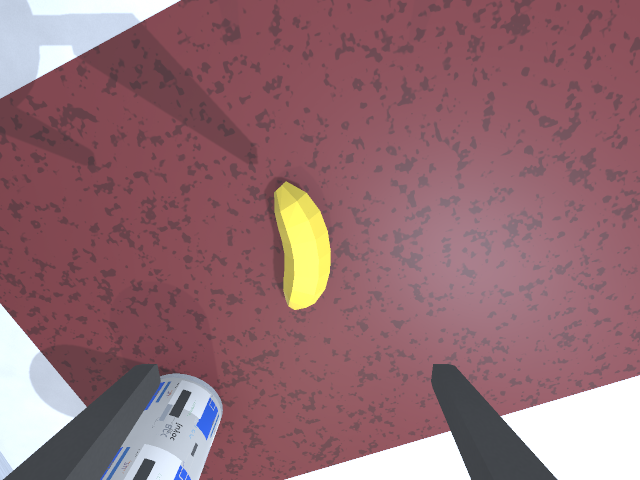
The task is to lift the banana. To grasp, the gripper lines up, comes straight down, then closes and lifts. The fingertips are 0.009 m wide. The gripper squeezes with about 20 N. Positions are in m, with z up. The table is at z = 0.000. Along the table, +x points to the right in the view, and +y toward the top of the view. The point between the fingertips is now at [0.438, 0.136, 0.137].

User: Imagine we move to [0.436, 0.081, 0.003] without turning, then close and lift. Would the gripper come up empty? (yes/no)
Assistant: yes
